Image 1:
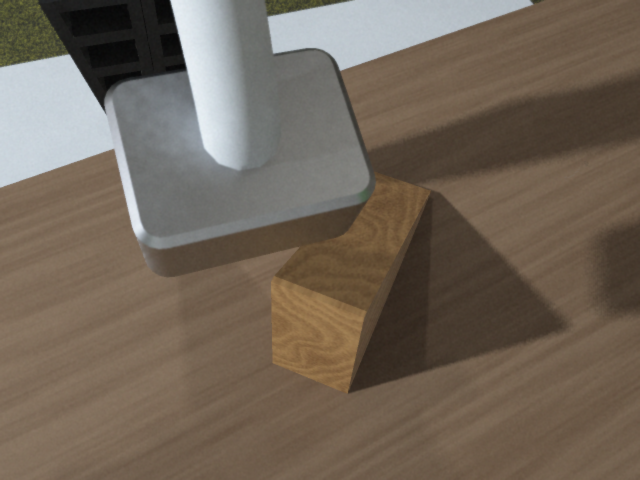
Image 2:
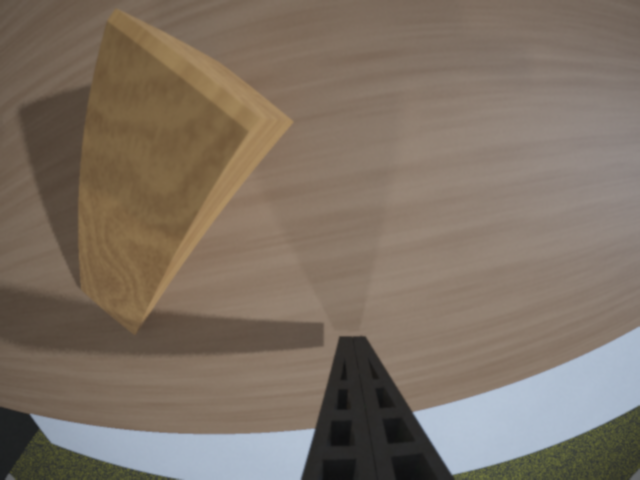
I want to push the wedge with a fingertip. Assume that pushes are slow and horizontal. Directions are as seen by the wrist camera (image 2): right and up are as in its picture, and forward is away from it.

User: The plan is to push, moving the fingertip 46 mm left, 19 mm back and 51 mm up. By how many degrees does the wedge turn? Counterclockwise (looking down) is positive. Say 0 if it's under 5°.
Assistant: 26

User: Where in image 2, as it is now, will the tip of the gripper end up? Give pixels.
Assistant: [178, 167]

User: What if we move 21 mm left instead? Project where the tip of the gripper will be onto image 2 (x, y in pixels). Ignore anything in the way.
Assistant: [282, 348]
